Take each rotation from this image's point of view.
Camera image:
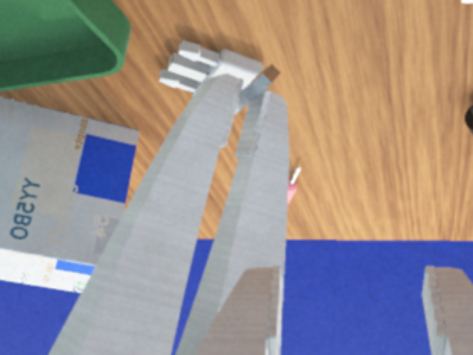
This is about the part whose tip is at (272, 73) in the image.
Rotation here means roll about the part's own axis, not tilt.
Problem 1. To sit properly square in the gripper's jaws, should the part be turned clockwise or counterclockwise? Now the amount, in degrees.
30° counterclockwise
